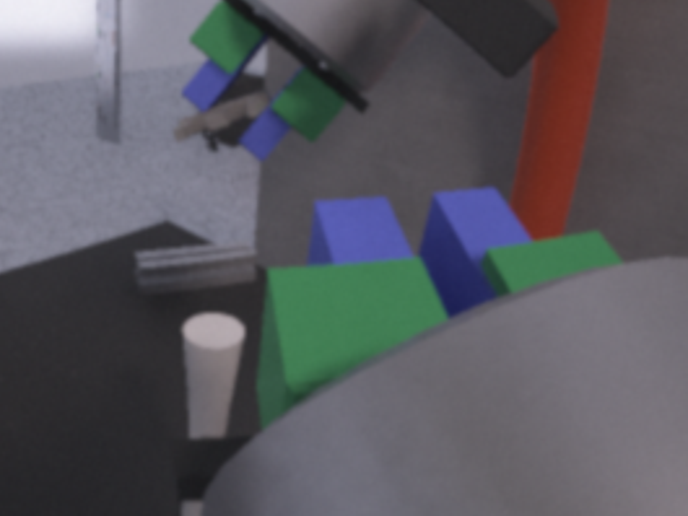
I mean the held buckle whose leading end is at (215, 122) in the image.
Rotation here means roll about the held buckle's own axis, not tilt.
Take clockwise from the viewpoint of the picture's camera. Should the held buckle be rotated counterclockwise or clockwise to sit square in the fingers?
Counterclockwise

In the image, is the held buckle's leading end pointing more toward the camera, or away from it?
Toward
